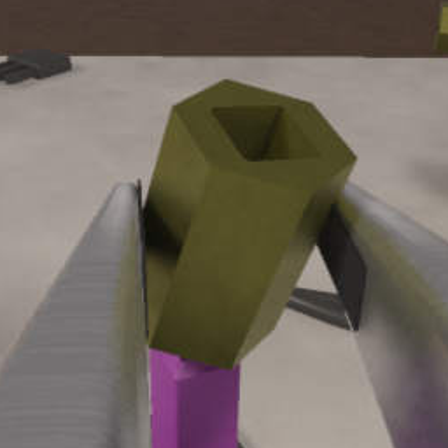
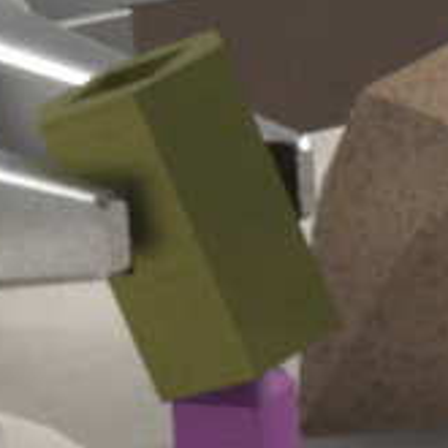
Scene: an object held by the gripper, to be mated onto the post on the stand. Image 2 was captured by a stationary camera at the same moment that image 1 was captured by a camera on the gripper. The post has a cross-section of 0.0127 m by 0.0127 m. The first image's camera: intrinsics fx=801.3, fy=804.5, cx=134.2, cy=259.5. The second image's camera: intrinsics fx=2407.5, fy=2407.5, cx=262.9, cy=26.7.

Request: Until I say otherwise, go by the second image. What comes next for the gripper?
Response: Tilt the object's upper end 19° right, pivoting on its lower end. Shift the object 2.2 mm left and 3.5 mm away from the camera. Then push it straight on.

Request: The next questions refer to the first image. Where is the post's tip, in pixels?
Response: [194, 342]

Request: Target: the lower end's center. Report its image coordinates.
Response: [197, 309]

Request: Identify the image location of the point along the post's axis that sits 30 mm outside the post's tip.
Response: [195, 187]

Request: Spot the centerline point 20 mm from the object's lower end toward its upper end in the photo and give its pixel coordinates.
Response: [229, 226]

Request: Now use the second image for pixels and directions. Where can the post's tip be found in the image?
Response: [232, 375]

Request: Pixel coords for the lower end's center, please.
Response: [247, 350]

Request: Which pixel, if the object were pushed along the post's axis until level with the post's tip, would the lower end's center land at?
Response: [250, 381]

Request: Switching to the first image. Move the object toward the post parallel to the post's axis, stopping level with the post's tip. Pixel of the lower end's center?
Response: [197, 328]

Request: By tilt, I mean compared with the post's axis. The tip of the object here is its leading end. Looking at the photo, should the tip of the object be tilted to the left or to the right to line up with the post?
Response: To the right.

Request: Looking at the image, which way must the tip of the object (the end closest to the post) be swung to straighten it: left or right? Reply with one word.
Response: right
